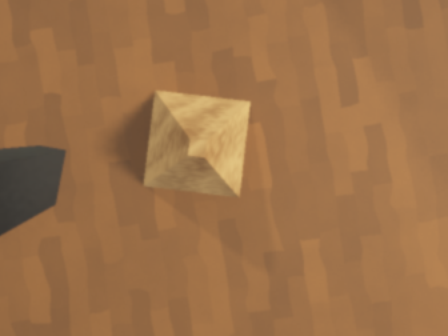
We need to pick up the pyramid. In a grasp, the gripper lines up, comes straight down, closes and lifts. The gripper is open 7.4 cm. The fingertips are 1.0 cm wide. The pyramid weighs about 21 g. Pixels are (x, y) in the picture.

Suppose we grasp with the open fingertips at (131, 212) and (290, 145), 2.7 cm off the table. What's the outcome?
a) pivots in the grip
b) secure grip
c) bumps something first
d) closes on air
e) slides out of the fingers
e
